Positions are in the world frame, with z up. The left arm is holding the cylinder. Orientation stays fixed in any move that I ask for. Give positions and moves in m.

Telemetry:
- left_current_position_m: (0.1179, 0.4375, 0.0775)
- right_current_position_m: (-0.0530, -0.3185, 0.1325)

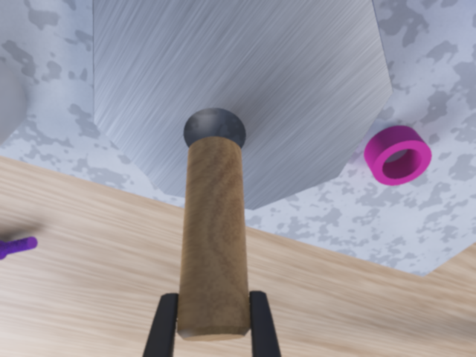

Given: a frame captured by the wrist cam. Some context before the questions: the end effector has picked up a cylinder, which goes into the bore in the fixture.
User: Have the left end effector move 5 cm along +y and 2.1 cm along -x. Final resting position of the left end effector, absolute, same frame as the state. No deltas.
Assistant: (0.0969, 0.4875, 0.0775)

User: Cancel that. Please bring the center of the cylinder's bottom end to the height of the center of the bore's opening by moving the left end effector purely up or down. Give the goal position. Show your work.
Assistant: Now at (0.1179, 0.4375, 0.0775)
Move by (0.0000, 0.0000, -0.0040)
x: 0.1179 + 0.0000 = 0.1179
y: 0.4375 + 0.0000 = 0.4375
z: 0.0775 - 0.0040 = 0.0735
Answer: (0.1179, 0.4375, 0.0735)
